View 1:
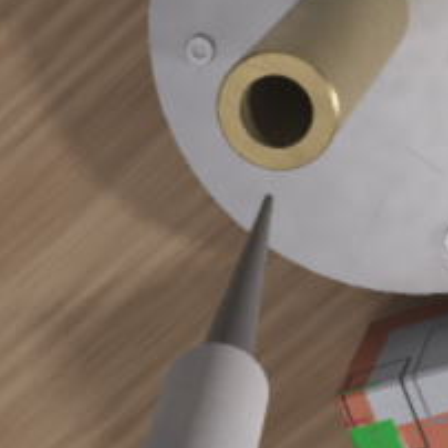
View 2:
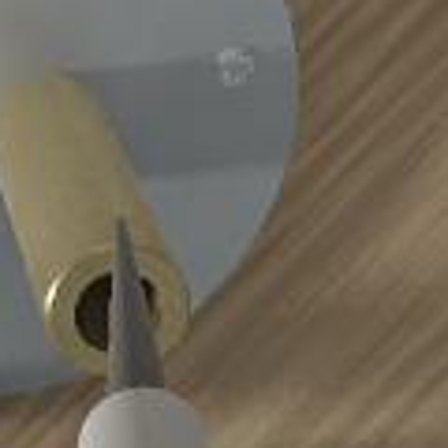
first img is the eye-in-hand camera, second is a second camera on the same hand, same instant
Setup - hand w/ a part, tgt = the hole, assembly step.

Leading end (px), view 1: x=269, y=198
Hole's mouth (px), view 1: x=276, y=111
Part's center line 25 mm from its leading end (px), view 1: x=244, y=288
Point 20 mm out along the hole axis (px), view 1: x=232, y=164
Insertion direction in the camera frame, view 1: [0.27, -0.36, 0.89]
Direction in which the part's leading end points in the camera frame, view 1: [0.14, -0.41, 0.90]
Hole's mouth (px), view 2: x=118, y=312
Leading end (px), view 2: x=120, y=223
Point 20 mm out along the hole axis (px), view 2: x=156, y=407
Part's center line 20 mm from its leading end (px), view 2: x=128, y=304
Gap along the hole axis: 1.3 mm
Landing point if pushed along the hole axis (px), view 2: x=118, y=217
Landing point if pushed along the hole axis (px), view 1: x=271, y=195
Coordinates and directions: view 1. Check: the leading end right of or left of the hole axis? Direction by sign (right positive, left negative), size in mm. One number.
-0.3
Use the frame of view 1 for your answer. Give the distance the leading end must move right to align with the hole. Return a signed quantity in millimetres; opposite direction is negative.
+0.3
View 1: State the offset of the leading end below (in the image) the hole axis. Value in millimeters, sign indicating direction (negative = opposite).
+9.8
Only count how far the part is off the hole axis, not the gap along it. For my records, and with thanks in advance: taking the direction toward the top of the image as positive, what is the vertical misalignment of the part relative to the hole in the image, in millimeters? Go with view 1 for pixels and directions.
-9.8 mm
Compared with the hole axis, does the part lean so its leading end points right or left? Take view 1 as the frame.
Left
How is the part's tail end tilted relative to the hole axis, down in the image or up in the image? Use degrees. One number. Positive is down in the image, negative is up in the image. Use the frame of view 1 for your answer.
+3
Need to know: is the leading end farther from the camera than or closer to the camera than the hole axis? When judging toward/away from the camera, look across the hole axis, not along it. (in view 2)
Closer
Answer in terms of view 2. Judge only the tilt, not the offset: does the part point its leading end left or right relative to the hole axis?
Right
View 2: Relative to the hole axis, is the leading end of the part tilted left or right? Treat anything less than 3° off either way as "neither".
Right
